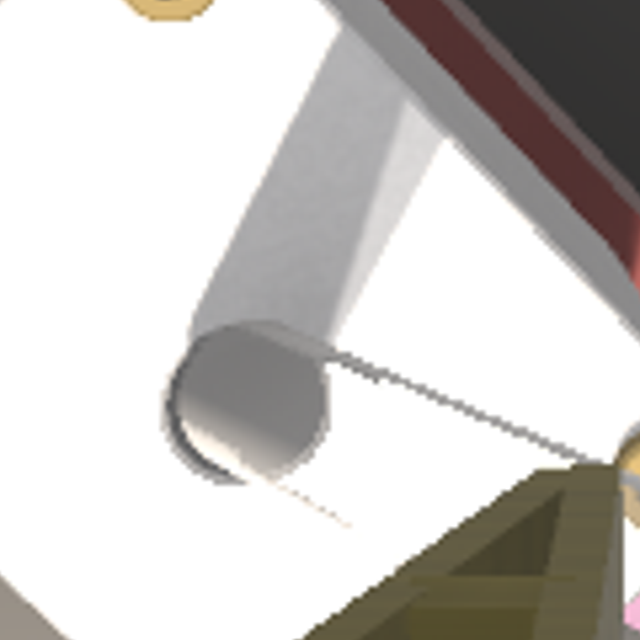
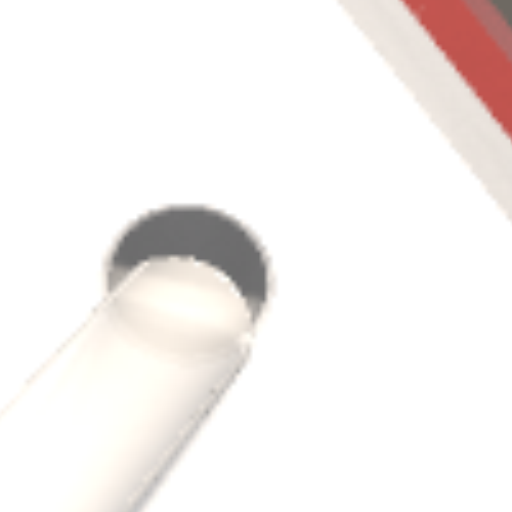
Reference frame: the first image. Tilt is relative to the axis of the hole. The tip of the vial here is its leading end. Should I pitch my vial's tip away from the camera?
No.
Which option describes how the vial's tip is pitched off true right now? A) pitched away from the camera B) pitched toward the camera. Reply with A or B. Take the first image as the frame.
A
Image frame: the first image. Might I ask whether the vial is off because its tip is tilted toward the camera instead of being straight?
No
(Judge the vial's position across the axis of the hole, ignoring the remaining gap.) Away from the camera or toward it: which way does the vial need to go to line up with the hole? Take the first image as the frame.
away
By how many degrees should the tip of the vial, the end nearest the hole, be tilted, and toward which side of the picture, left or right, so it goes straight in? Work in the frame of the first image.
20° to the right
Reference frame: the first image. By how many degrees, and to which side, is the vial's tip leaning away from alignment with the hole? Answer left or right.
20 degrees, left
